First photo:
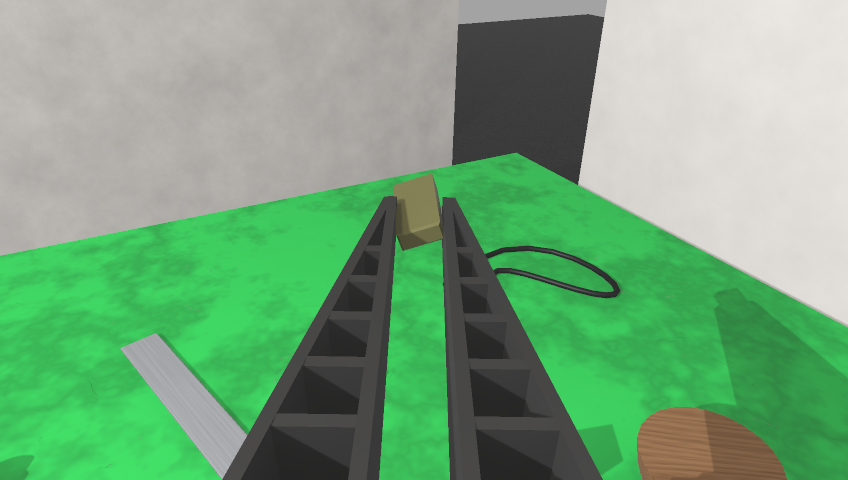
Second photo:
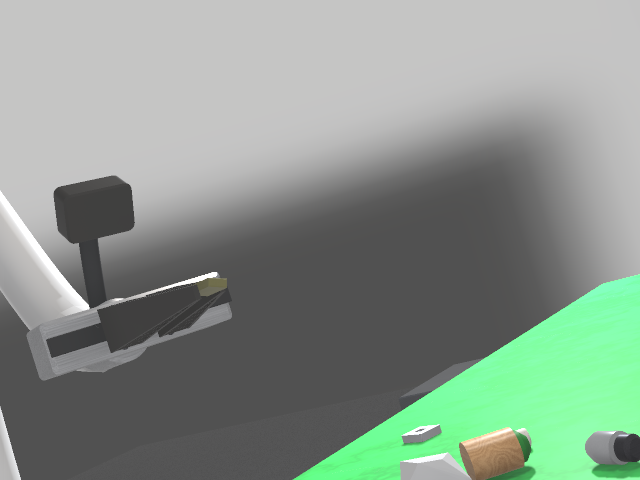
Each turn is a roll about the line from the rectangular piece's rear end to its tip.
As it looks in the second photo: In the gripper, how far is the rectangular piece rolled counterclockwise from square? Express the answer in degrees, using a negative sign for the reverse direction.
-19

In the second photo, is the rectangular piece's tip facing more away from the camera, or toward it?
toward

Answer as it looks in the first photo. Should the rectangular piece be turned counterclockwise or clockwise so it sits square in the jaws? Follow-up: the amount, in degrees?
clockwise, 19°

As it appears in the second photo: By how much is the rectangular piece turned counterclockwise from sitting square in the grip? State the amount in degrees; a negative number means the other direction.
-19
